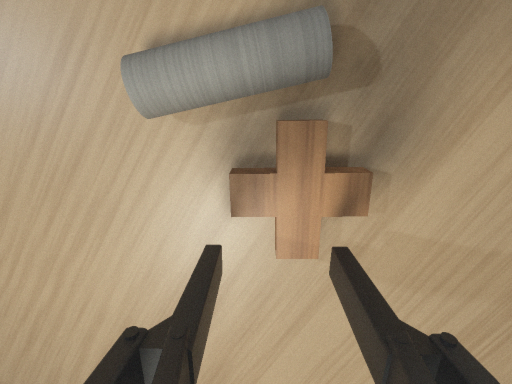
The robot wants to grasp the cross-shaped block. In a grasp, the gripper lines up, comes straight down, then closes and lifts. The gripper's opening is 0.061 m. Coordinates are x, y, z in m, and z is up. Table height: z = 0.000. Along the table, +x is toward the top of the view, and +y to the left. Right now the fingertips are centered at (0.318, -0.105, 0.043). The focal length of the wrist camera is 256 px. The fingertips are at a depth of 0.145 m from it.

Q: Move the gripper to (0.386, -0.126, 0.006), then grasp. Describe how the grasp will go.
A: It's held firmly, and lifts cleanly.
